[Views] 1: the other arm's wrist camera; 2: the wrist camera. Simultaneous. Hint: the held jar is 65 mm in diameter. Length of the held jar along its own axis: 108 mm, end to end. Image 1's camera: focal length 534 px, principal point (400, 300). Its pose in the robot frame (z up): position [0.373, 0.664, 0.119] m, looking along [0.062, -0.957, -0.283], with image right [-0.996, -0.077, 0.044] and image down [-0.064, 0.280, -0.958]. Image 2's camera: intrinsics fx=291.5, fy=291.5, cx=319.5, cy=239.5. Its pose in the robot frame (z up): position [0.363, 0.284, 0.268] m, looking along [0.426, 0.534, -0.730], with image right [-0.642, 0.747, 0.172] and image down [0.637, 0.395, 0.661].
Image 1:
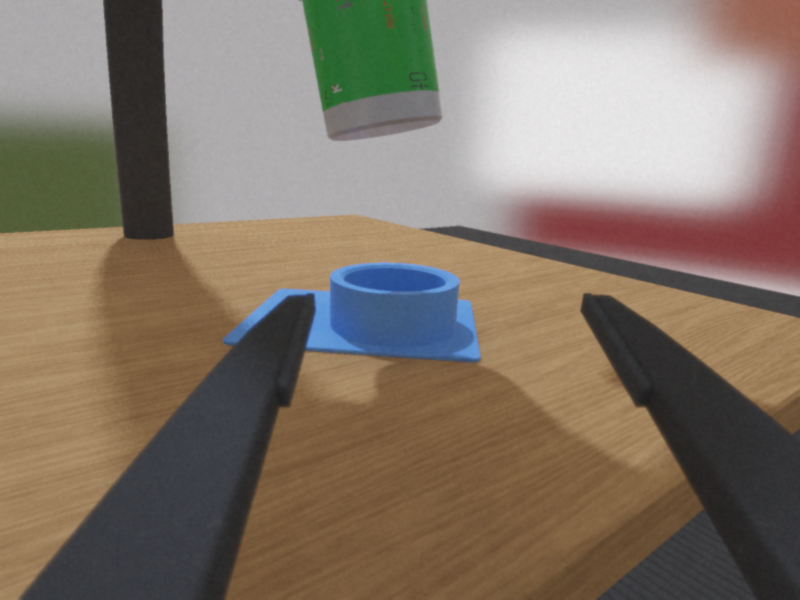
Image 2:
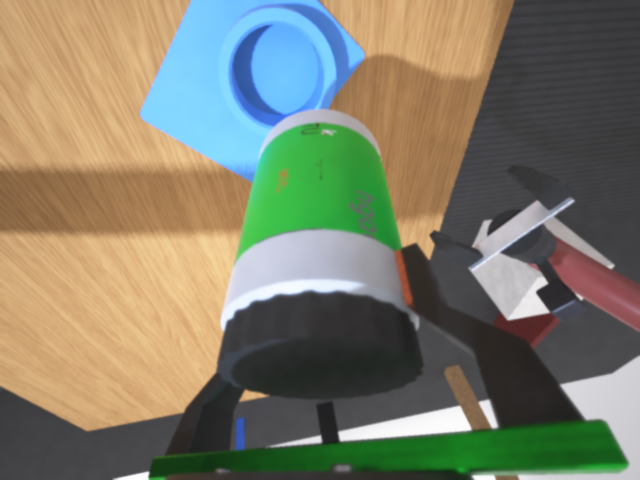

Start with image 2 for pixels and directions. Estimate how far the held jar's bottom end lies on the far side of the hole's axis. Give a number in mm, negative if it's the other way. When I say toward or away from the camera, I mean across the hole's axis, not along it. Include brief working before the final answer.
Image 2: leading end at (320, 165), hole at (279, 81)
Image 1: leading end at (385, 131), hole at (395, 276)
Let g be the gap along the axis, d the offset away from image 2's camera, and s the offset to the right in image 2
s ≈ 8.0 mm
In image 2 it looks 43.9 mm out along the axis: 0.24 g + 0.97 d - 0.07 s = 43.9
In image 1 it looks 80.7 mm out along the axis: 0.97 g - 0.19 d - 0.15 s = 80.7
Solving: g = 89.1 mm, d = 23.8 mm
Answer: 23.8

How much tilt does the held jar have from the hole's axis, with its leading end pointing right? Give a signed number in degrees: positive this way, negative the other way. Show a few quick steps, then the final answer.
Leading end at (320, 165)
50 mm back along its center line: (320, 234)
If it were straight, that would be at (340, 222)
The difference has a component of 23.1 px left
At about 2.33 px/mm, that's 23.1 / 2.33 = 9.9 mm
Its rear end leans asin(9.9 / 50) = 11° that way, so its leading end points right
Answer: 11

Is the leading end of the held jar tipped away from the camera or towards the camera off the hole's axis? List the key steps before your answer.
If it were straight, the held jar would be seen about 30° from end-on
It's seen about 35° from end-on
Its rear end leans 35 - 30 = 5° away from the camera, so its leading end points towards the camera
Answer: Towards
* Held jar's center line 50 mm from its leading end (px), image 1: (370, 35)
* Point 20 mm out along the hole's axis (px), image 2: (281, 89)
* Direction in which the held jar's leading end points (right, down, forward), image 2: [0.00, -0.76, 0.65]
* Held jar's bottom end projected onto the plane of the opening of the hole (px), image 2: (300, 110)
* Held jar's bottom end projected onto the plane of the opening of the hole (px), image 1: (380, 285)
